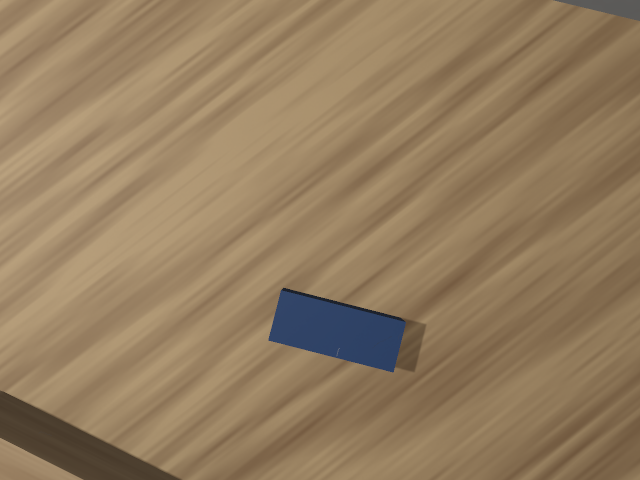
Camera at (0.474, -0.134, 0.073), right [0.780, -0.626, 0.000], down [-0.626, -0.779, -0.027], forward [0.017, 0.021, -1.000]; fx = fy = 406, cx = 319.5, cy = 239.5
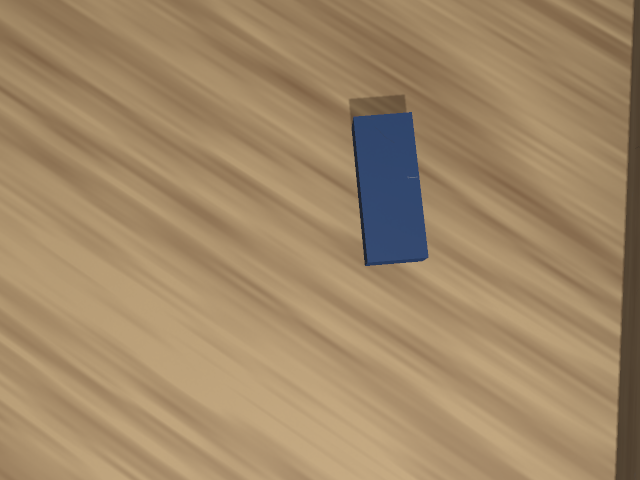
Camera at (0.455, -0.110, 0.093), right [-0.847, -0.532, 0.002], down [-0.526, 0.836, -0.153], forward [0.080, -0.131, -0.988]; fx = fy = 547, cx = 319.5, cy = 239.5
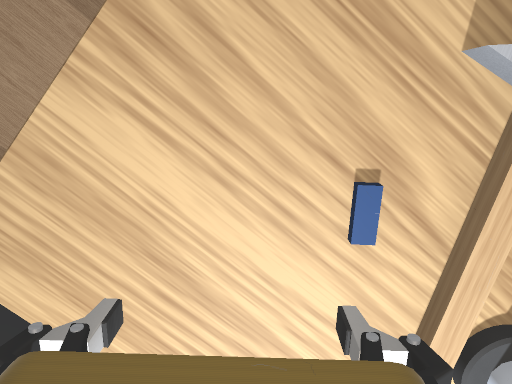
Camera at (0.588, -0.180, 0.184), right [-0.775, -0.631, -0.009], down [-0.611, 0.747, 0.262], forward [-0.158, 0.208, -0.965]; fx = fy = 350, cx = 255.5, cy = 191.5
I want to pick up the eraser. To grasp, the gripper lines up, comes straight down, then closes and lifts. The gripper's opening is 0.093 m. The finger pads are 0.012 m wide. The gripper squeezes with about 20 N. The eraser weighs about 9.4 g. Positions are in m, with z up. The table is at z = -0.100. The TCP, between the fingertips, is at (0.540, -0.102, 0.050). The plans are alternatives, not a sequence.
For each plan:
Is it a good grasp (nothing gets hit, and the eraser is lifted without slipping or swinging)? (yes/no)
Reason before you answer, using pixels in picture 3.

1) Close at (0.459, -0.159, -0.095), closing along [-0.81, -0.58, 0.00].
Open fingertips: (306, 214) and (417, 221)
Their height above the table: 0.005 m
Way in: clear.
The fingers overlap it by 0.006 m from their tips.
Width at the pads: 0.019 m
Once gripped, the pads press on it head-on.
Weight: about 9.4 g
Center of mass: (364, 213), 0.004 m horizontally from the middle of where it's gripped
The pads can hold that.
Answer: yes

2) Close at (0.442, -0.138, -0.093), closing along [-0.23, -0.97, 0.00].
Open fingertips: (314, 278) and (406, 217)
Their height above the table: 0.007 m
Way in: clear.
The fingers overlap it by 0.005 m from their tips.
They meet a corner or a slope.
That's too steep for friction to hold.
Answer: no

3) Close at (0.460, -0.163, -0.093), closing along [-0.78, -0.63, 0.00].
Open fingertips: (309, 213) and (421, 214)
Their height above the table: 0.007 m
Way in: clear.
The fingers overlap it by 0.004 m from their tips.
Width at the pads: 0.020 m
Once gripped, the pads press on it head-on.
Weight: about 9.4 g
Center of mass: (364, 213), 0.000 m horizontally from the middle of where it's gripped
The pads can hold that.
Answer: yes
